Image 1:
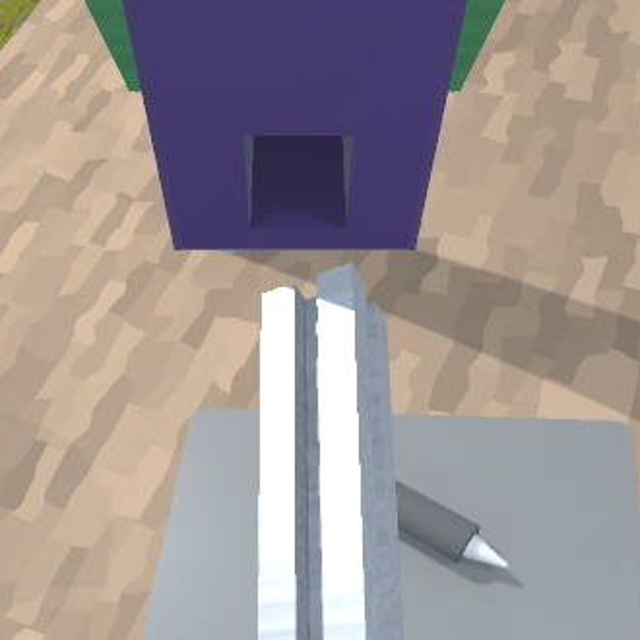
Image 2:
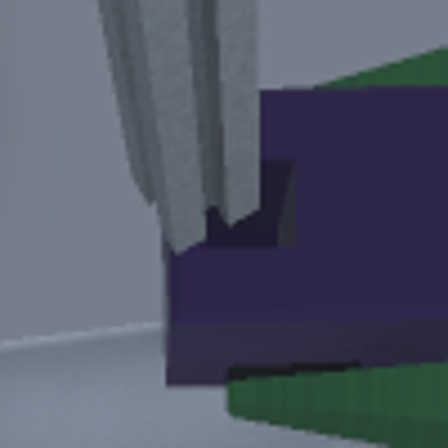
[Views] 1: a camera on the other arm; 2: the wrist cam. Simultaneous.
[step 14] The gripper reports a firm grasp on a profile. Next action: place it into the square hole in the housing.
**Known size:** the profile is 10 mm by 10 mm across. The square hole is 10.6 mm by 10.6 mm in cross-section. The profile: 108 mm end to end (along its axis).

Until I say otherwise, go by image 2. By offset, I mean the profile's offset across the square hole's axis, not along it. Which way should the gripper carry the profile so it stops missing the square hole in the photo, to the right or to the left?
It should carry it to the right.
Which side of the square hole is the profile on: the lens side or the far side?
the lens side
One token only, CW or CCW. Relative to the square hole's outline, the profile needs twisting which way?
CW
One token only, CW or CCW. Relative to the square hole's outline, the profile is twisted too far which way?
CCW
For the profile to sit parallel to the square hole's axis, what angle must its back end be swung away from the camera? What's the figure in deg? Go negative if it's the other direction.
1
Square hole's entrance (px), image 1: (298, 185)
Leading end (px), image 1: (326, 308)
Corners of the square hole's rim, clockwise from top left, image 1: (243, 135), (354, 135), (346, 228), (250, 228)
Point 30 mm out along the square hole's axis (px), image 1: (299, 435)
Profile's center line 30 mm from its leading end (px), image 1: (332, 580)
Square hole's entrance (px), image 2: (249, 203)
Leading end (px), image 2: (195, 193)
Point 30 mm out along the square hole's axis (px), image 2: (273, 72)
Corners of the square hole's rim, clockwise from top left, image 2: (201, 160), (294, 158), (297, 246), (204, 249)
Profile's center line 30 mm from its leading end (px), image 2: (180, 52)
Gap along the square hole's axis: 9.9 mm
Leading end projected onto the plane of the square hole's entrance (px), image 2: (191, 229)
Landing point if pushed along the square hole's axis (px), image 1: (324, 238)
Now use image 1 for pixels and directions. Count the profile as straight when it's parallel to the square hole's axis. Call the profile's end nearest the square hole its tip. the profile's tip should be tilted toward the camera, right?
no
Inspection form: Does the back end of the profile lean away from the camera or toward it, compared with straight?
The back end leans 5° away from the camera.
